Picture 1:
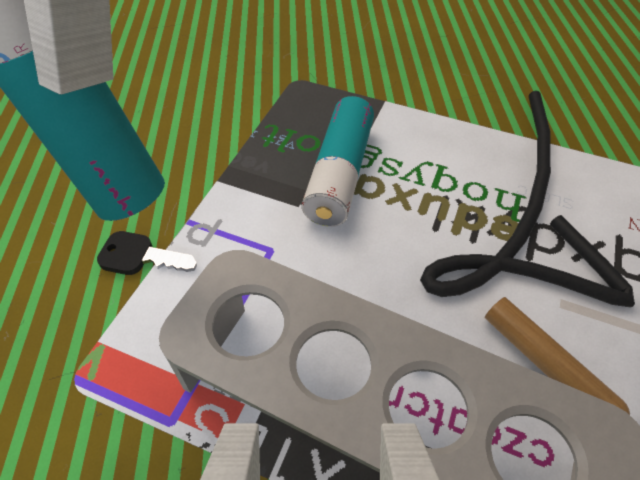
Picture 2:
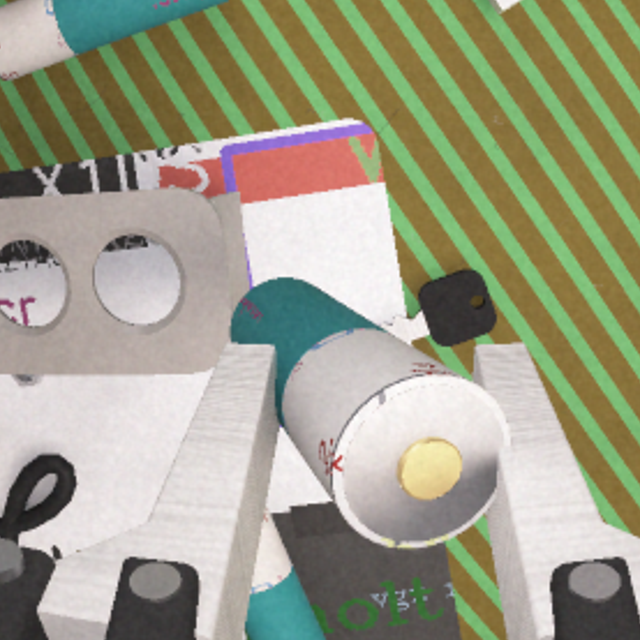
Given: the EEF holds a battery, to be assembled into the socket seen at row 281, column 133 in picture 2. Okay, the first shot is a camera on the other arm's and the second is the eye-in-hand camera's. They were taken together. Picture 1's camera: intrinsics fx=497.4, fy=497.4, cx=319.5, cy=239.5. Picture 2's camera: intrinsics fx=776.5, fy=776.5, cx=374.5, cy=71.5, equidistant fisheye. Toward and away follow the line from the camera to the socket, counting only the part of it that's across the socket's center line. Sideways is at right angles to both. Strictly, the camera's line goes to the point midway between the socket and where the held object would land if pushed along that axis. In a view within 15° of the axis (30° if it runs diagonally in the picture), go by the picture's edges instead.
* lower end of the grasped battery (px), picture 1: [131, 196]
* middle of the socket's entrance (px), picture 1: [247, 320]
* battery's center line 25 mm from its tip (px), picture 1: [80, 121]
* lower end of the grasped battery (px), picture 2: [284, 330]
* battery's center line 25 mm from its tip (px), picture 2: [318, 363]
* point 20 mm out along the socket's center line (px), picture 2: [105, 296]
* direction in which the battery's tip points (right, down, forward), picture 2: [-0.33, 0.10, 0.94]
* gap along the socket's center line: 30.6 mm
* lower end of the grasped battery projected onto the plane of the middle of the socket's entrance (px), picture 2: [299, 299]
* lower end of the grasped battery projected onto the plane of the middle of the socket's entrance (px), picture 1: [157, 258]
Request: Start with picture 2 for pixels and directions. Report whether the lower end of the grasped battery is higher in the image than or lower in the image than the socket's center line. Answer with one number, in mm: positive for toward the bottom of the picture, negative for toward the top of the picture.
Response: +2.8
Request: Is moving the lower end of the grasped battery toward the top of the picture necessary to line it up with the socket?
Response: yes
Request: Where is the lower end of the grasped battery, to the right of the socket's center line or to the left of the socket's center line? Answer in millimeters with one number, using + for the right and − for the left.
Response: +39.6
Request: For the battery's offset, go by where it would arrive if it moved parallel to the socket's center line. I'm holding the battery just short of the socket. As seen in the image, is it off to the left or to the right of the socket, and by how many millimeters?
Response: To the right, 39.6 mm
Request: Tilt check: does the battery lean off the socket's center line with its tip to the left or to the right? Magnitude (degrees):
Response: 19 deg left
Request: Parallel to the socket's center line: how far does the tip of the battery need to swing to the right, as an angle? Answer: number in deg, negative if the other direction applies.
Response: +19
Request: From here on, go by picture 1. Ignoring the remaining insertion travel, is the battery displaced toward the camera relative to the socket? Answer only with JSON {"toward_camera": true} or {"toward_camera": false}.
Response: {"toward_camera": false}
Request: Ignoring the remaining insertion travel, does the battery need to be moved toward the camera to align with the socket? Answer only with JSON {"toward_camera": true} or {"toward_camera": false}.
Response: {"toward_camera": true}
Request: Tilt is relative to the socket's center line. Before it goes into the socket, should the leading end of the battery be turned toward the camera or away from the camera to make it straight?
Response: away
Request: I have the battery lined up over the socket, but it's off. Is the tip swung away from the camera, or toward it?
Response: Toward the camera.
